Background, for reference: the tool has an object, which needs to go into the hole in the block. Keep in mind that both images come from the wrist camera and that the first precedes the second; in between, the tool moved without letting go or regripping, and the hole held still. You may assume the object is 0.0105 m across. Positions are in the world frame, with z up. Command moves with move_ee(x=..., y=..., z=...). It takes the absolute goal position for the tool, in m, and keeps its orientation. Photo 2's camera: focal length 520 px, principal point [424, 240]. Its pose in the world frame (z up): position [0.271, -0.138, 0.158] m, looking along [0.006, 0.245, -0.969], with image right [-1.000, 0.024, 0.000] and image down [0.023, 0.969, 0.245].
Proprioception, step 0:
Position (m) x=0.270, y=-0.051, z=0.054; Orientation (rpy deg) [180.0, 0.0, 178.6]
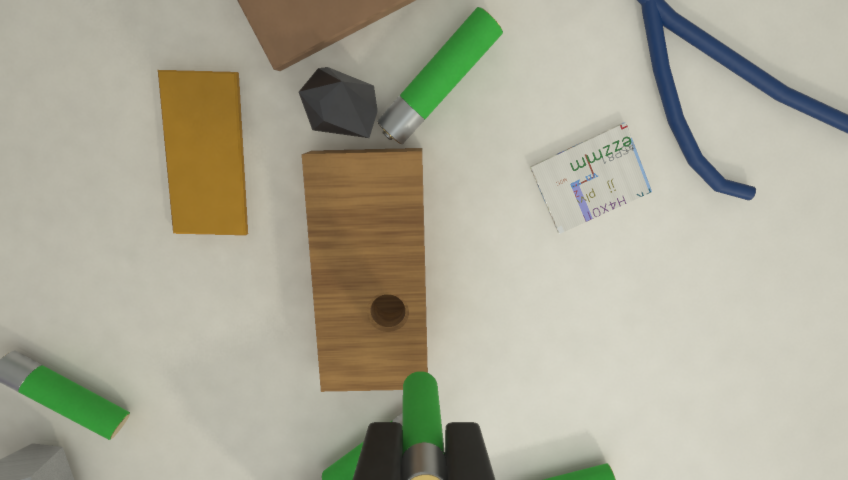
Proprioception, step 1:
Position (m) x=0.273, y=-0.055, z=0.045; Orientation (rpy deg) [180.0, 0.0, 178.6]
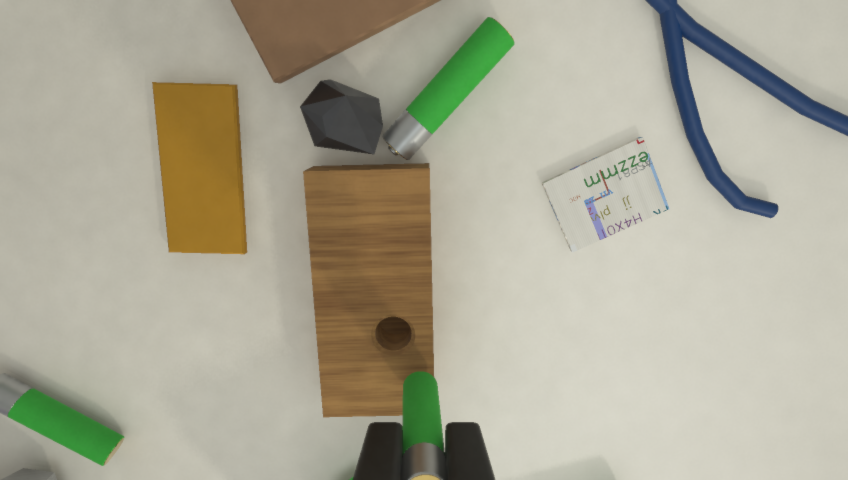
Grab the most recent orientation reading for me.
[180.0, 0.0, 178.6]
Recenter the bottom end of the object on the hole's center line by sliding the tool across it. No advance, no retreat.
move_ee(x=0.281, y=-0.071, z=0.045)
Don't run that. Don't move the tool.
move_ee(x=0.273, y=-0.055, z=0.045)
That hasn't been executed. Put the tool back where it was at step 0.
move_ee(x=0.270, y=-0.051, z=0.054)
